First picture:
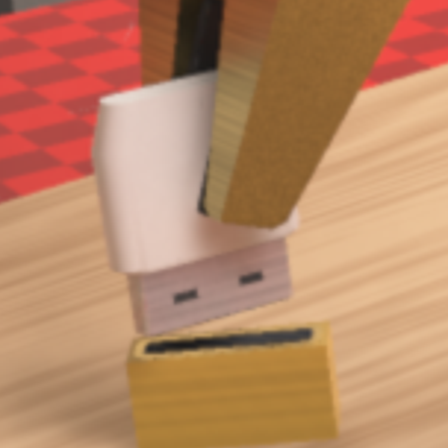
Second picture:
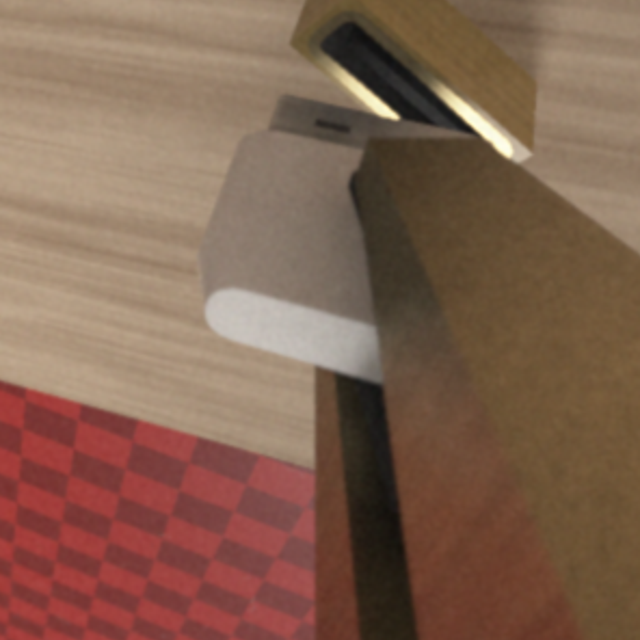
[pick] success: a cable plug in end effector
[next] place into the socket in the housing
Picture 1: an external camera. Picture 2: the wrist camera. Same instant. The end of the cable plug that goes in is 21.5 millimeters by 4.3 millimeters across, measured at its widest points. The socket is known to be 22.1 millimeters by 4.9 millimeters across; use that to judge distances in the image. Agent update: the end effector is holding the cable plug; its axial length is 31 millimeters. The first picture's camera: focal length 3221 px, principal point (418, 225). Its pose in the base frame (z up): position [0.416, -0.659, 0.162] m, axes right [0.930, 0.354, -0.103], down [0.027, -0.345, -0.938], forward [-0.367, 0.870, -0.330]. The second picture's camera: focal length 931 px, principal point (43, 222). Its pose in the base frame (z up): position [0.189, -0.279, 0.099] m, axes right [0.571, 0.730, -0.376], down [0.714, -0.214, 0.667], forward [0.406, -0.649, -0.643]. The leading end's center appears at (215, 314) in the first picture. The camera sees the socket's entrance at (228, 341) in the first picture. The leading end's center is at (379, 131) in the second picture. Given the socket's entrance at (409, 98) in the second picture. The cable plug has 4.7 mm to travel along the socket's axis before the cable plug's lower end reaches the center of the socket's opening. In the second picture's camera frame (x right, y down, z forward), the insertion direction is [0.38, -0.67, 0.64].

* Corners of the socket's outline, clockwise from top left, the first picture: (146, 342), (314, 327), (312, 341), (142, 355)
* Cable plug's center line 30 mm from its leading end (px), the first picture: (183, 89)
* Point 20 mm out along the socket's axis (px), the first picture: (209, 196)
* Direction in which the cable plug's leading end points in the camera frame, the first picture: [0.12, 0.96, 0.26]
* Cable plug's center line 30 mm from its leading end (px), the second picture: (341, 339)
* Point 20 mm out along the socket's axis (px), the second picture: (382, 227)
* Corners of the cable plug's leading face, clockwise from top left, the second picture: (279, 91), (497, 139), (482, 173), (271, 124)
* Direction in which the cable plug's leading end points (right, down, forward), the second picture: [0.35, -0.62, 0.70]
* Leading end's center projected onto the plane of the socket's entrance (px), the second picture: (386, 104)
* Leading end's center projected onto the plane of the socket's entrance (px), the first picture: (219, 348)

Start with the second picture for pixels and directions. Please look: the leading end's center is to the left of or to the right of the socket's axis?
Left

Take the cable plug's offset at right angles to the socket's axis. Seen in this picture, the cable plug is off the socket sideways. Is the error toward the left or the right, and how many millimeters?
Toward the left, 2 mm

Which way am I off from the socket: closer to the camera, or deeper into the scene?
Deeper into the scene.

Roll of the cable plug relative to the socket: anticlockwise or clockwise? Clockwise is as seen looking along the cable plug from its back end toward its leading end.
Anticlockwise

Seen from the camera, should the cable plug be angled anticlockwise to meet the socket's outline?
No

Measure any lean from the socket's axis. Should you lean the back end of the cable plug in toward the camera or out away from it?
away

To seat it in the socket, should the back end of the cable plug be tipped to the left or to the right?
left

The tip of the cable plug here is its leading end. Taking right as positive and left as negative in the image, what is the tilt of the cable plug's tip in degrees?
-2°

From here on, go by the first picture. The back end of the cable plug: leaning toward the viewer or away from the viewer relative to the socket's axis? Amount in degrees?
Away, 4°

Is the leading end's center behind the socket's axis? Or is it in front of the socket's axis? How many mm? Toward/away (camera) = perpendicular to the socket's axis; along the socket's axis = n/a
In front, 2 mm

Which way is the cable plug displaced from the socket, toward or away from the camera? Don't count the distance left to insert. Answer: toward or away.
toward
